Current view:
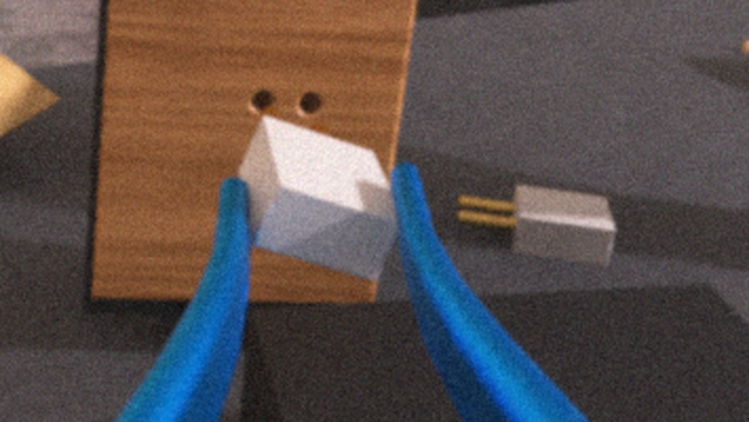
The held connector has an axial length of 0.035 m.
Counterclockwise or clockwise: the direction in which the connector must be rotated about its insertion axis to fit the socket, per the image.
counterclockwise
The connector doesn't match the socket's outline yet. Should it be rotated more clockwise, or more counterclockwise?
It should be rotated more counterclockwise.
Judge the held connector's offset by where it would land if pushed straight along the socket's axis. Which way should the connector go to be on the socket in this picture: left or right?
left
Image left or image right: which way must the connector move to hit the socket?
Image left
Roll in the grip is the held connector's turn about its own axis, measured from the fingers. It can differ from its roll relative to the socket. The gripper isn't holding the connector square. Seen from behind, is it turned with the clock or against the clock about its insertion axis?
It's turned with the clock.
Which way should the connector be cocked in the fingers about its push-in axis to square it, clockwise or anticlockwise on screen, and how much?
anticlockwise, 27°
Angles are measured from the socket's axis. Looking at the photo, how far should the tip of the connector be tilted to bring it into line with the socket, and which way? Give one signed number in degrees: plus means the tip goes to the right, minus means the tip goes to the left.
3°
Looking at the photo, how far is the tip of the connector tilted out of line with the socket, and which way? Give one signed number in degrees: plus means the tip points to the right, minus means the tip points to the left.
-3°
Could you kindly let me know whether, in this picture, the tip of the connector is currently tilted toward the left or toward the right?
The tip is tilted toward the left.
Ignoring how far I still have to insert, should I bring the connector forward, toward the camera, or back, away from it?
I should bring it back.
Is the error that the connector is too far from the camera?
No
